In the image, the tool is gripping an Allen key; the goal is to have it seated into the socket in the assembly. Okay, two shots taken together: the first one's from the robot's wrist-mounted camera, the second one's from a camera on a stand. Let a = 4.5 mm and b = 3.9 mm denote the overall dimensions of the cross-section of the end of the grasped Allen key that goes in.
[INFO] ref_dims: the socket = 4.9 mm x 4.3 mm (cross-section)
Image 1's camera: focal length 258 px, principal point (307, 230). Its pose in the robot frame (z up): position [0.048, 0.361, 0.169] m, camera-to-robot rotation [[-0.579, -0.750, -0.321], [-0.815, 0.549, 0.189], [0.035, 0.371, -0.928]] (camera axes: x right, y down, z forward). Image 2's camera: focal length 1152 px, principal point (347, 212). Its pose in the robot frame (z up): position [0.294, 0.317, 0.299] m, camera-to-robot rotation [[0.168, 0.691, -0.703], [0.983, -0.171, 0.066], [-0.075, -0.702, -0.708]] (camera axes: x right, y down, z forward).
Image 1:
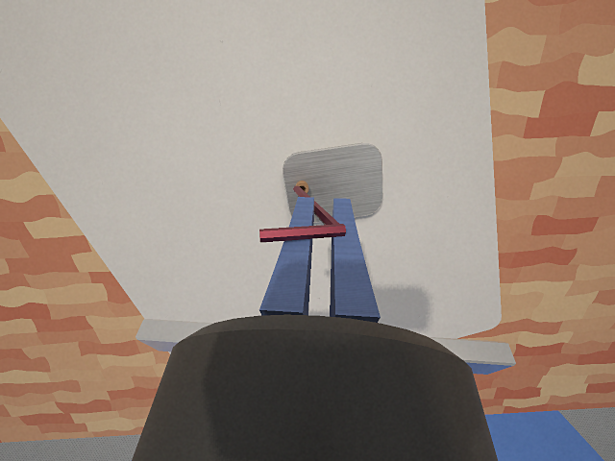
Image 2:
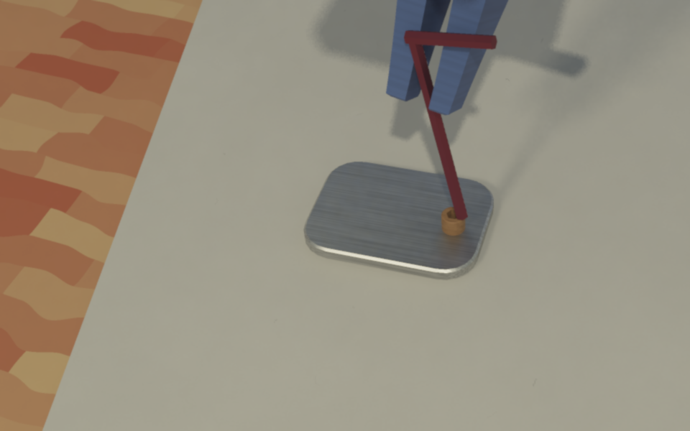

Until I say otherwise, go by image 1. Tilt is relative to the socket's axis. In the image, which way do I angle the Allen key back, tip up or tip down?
Tip up

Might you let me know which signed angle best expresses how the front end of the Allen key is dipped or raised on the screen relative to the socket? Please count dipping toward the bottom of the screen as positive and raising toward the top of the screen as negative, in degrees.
+2°

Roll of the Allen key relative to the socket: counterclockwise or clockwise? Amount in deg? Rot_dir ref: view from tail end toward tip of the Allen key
9° clockwise

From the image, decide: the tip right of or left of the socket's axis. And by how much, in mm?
4 mm left

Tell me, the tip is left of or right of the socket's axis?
Left

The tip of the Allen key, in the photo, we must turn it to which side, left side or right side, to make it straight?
right

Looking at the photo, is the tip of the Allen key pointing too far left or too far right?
It's pointing too far left.

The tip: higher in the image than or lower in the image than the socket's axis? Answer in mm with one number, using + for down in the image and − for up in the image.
0
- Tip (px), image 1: (296, 188)
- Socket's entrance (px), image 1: (302, 189)
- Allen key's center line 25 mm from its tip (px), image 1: (305, 197)
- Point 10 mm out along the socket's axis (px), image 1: (302, 193)
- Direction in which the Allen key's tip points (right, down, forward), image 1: [-0.23, -0.34, 0.91]
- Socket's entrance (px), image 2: (453, 214)
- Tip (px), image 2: (462, 216)
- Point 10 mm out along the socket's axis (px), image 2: (452, 193)
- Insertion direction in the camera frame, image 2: [0.07, 0.70, 0.71]
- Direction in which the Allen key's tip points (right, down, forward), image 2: [0.26, 0.72, 0.64]
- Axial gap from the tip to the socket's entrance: 1 mm
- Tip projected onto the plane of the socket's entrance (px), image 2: (462, 217)
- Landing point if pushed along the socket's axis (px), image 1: (296, 188)

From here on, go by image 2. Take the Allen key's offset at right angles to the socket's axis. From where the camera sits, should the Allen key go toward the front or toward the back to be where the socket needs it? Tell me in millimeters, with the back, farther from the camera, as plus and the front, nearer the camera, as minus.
+2 mm

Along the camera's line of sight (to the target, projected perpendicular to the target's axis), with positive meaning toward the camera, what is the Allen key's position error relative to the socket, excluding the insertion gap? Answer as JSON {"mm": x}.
{"mm": 2}
